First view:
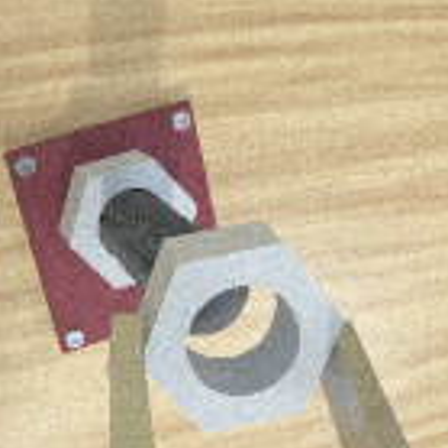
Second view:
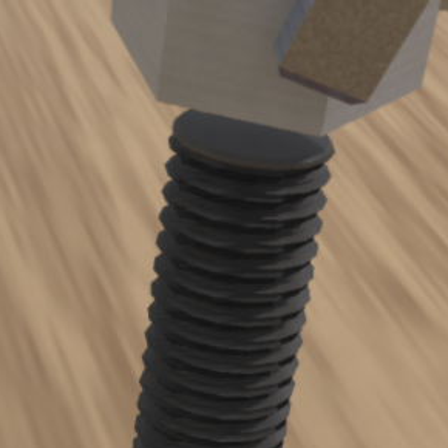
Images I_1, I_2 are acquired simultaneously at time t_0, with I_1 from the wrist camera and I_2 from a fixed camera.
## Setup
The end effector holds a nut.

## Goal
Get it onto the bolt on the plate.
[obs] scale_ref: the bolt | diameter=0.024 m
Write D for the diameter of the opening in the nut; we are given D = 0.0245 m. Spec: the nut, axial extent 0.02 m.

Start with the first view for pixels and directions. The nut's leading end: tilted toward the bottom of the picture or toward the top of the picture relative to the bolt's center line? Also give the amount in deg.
1 degree down
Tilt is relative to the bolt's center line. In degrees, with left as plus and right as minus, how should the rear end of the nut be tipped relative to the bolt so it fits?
-10°
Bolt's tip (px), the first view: (207, 293)
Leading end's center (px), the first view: (224, 308)
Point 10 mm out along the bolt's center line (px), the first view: (223, 307)
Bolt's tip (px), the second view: (253, 130)
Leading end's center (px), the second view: (264, 55)
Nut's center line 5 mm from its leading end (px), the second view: (269, 23)
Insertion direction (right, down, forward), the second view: [-0.13, 0.86, 0.49]
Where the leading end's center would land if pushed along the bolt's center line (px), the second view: (253, 130)
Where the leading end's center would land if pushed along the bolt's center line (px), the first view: (207, 293)
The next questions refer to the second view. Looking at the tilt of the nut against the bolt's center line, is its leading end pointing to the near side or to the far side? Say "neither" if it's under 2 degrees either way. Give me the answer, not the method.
Far side
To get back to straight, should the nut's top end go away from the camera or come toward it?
Away
